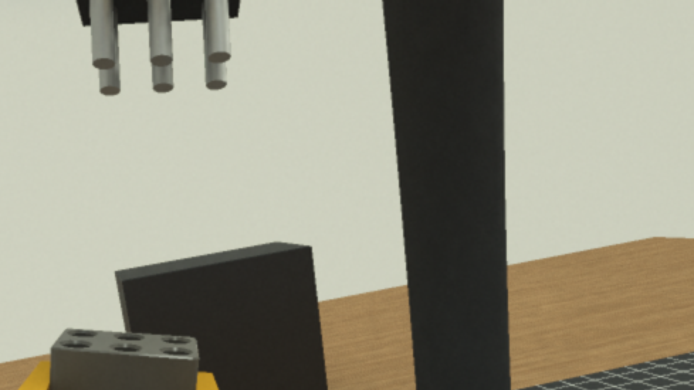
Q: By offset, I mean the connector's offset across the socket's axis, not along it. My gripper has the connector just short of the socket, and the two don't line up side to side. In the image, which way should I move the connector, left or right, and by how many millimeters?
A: Left, 4 mm

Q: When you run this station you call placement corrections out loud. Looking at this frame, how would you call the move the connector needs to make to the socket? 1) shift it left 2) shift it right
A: 1

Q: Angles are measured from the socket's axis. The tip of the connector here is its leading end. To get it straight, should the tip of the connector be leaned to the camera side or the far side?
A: Lean it 18° to the far side.

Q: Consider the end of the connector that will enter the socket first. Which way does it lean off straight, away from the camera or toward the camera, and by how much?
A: Toward the camera, 18°

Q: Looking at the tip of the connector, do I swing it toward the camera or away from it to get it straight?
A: Away

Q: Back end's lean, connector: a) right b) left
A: b

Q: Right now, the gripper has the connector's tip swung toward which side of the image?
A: Right

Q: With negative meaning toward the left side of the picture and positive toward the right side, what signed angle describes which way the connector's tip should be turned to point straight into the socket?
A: -6°

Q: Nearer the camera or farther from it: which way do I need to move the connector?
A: Farther from it.
